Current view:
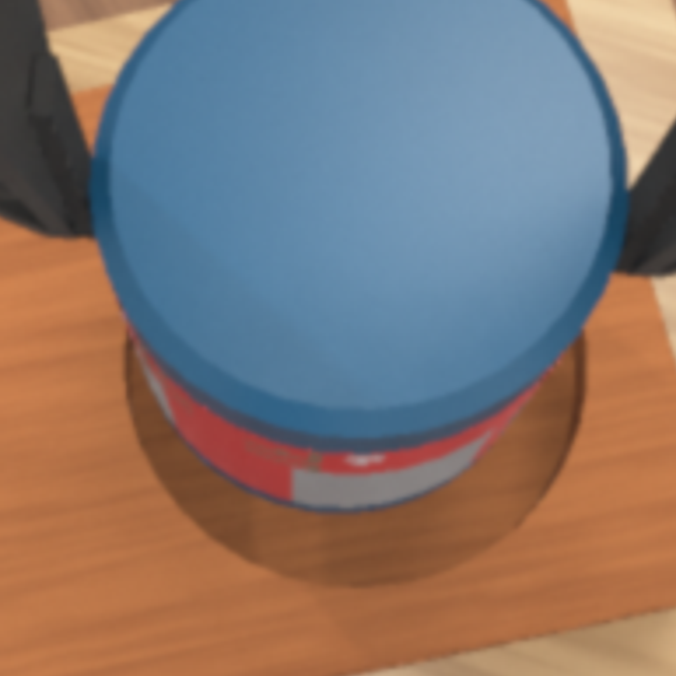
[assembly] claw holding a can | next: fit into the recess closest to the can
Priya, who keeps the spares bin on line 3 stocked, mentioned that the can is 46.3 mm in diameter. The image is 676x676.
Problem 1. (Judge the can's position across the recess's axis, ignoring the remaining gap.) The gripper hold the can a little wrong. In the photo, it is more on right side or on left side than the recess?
Left side
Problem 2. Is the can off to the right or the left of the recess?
It's off to the left.
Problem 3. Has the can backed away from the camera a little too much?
Yes
